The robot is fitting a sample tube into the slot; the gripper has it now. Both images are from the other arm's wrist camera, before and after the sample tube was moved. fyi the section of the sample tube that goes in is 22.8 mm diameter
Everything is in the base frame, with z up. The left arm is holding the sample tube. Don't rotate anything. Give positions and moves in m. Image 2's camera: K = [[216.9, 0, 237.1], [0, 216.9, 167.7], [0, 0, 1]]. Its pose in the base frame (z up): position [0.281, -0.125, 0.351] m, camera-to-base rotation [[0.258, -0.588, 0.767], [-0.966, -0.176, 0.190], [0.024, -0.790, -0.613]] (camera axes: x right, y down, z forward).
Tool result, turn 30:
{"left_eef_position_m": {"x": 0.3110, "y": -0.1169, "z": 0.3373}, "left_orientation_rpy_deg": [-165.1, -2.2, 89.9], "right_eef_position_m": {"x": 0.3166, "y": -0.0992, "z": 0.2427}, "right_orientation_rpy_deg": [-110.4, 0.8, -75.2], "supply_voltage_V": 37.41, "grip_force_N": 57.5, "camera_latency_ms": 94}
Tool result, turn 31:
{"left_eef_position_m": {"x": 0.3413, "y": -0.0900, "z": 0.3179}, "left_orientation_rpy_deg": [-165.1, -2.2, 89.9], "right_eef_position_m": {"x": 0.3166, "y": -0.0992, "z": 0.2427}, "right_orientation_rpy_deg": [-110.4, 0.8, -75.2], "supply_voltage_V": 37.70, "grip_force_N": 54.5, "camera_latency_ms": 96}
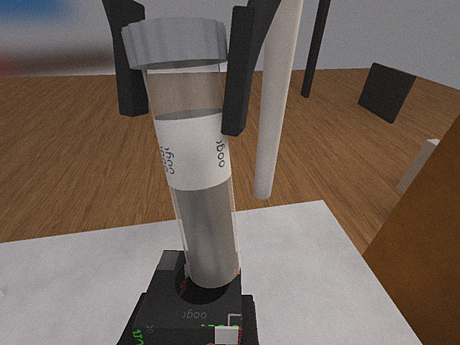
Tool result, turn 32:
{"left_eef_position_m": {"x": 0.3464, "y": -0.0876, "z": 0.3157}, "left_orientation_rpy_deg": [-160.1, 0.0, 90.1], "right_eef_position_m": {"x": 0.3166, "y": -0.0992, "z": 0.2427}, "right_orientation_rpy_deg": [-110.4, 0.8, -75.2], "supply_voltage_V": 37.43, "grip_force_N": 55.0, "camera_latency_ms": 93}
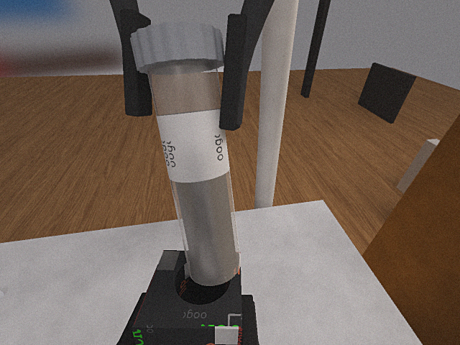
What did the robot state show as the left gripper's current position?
{"x": 0.3464, "y": -0.0876, "z": 0.3157}
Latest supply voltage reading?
37.43 V
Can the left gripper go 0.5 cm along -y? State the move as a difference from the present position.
{"x": 0.0000, "y": -0.0050, "z": 0.0000}
